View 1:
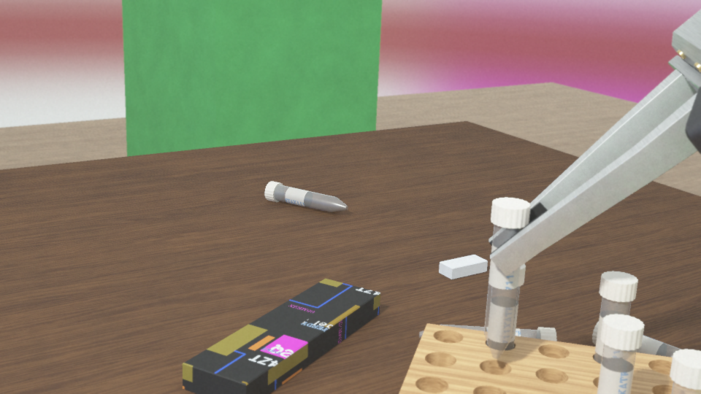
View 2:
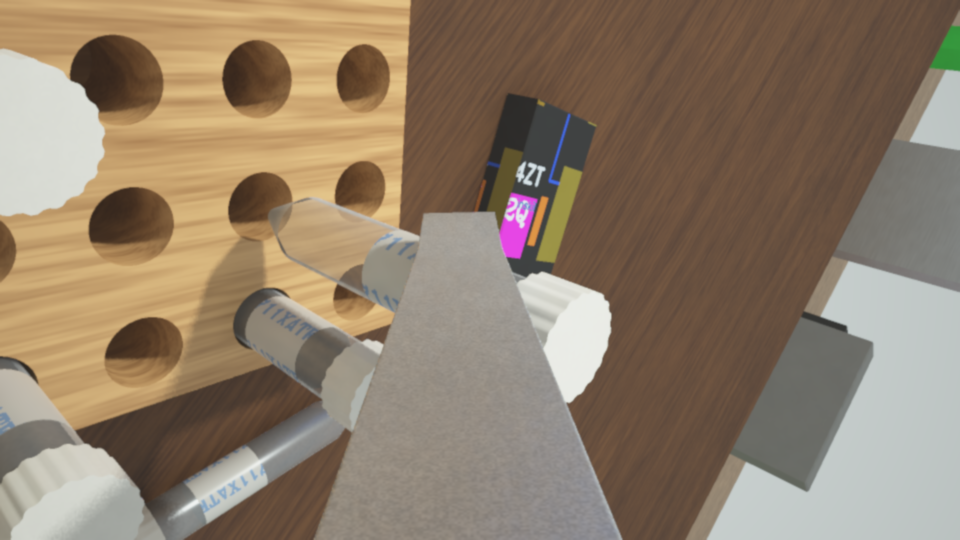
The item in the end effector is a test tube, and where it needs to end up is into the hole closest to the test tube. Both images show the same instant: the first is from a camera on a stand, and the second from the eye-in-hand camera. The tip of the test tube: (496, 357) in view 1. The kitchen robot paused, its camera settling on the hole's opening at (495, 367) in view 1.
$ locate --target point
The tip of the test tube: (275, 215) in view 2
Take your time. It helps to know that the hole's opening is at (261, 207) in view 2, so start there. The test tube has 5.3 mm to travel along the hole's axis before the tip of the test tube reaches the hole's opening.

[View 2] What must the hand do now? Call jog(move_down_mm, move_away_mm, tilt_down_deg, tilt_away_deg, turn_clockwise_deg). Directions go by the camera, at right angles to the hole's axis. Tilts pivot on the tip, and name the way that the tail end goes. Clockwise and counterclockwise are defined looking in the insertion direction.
jog(-0.4, -0.5, 1, 1, 0)
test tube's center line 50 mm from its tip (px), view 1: (505, 265)
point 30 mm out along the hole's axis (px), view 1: (500, 312)
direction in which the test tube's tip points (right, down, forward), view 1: [-0.04, 0.95, 0.31]
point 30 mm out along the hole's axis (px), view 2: (341, 245)
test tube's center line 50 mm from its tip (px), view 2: (428, 283)
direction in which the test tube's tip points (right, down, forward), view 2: [-0.73, -0.29, 0.62]
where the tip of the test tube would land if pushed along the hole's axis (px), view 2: (262, 209)
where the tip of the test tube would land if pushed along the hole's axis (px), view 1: (495, 366)
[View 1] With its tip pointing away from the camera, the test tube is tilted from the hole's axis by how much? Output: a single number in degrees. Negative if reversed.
1
